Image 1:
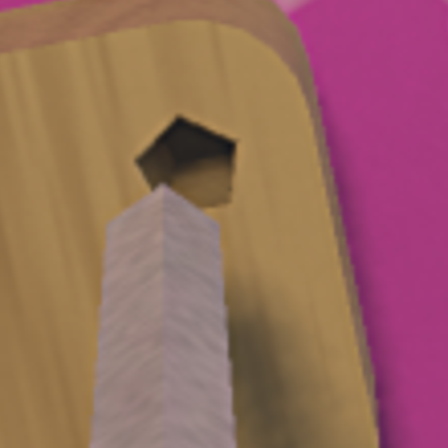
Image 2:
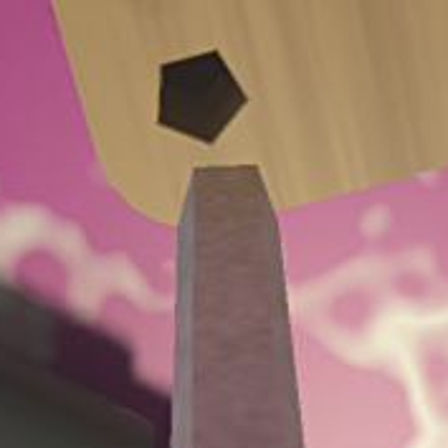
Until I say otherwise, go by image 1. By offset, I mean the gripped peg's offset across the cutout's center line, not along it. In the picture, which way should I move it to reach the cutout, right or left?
right

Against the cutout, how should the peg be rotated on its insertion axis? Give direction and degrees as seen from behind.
Anticlockwise 12°

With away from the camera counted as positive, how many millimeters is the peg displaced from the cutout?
-1.7 mm

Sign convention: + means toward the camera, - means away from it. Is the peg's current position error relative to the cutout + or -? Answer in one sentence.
The error is +.

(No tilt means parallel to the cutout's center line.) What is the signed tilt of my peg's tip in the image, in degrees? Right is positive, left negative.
-3°

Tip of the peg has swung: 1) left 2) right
1
